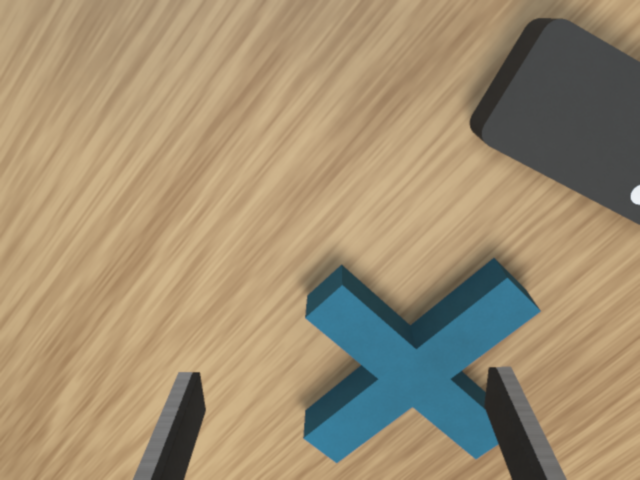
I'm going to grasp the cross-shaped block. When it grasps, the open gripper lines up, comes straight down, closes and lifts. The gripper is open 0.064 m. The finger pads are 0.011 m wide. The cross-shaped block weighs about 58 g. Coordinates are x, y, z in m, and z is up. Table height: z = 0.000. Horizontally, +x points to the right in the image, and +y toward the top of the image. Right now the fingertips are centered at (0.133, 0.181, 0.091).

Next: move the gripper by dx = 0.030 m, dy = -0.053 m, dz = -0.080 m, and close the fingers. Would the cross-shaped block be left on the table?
No
